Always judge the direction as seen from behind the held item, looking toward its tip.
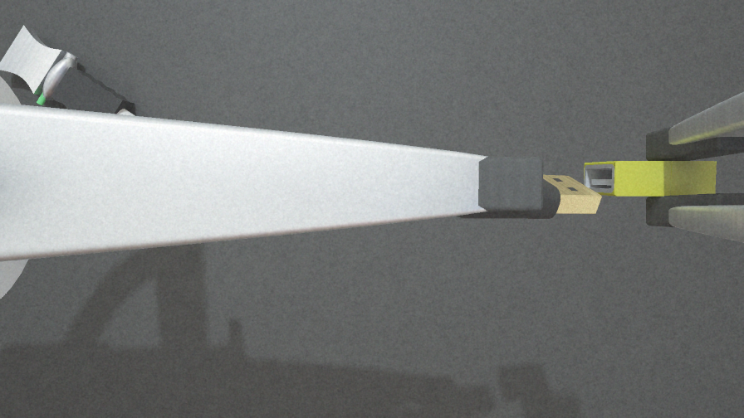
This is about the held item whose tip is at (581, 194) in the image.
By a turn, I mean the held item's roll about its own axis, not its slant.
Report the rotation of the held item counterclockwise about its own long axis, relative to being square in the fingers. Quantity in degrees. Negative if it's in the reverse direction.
-24.2
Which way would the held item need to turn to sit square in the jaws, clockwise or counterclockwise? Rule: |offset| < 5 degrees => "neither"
counterclockwise
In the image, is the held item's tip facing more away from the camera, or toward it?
away
